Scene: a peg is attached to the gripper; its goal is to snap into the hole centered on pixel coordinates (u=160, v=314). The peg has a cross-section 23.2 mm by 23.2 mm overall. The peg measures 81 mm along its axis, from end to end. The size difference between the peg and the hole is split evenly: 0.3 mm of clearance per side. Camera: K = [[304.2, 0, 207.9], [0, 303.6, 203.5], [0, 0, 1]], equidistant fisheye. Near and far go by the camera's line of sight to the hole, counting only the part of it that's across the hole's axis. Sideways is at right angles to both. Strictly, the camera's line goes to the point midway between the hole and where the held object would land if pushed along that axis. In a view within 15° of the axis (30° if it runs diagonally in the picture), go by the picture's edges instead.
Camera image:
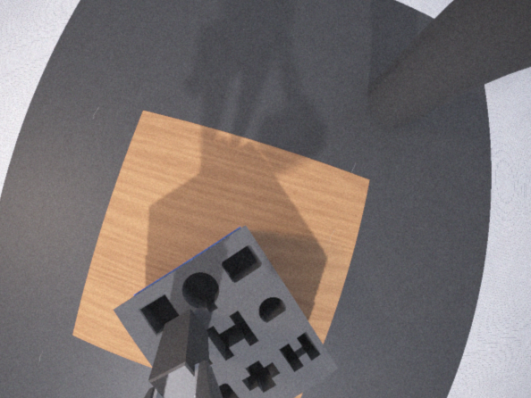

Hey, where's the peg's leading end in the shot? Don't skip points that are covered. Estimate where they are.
(186, 327)

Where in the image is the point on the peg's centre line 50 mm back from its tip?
(182, 359)

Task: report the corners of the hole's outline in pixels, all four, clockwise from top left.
(139, 309), (164, 294), (182, 320), (156, 334)

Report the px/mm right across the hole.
1.3

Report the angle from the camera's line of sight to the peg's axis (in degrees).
24°

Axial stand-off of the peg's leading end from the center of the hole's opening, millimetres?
Hard to tell from this far: about 0 to 12 mm. A closer look would help.

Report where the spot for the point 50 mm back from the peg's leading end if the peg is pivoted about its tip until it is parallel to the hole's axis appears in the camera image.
(177, 350)

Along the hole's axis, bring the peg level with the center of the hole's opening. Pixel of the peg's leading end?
(187, 326)

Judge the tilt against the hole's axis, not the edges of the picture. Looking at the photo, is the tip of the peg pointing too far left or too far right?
It's pointing too far left.

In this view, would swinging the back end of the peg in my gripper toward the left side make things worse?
No

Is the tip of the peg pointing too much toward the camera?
Yes

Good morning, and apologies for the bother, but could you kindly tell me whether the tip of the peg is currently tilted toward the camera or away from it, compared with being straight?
Toward
